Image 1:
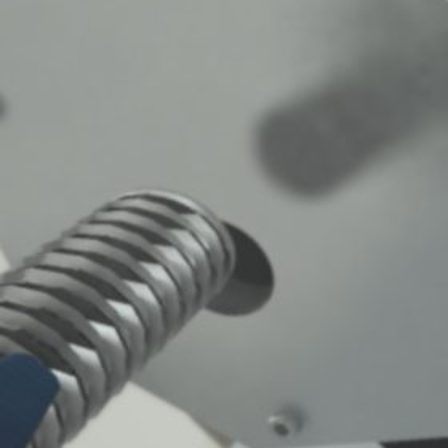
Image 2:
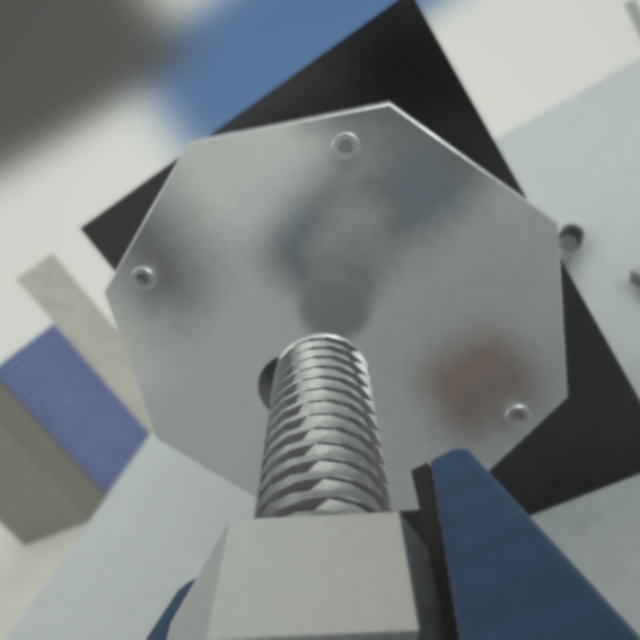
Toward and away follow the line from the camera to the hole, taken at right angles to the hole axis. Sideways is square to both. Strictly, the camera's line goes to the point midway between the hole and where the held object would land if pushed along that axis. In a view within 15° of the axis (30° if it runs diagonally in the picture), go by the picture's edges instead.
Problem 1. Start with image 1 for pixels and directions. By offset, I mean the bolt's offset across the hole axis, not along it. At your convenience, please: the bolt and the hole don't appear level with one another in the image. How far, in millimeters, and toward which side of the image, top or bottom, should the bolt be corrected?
Toward the bottom, 6.2 mm
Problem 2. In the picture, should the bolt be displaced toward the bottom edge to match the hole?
Yes
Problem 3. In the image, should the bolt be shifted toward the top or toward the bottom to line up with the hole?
Toward the bottom
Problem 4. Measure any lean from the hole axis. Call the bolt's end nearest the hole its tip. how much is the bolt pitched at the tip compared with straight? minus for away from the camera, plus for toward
-4°
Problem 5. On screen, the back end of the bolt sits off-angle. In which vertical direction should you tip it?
Up
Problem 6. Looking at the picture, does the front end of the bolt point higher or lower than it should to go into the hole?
higher
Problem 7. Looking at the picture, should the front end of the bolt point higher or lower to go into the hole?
lower
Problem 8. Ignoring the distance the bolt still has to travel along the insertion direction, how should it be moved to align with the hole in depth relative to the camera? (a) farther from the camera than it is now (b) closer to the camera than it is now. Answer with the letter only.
a
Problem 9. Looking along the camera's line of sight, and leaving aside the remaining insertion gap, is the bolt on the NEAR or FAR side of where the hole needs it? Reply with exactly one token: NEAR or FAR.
NEAR
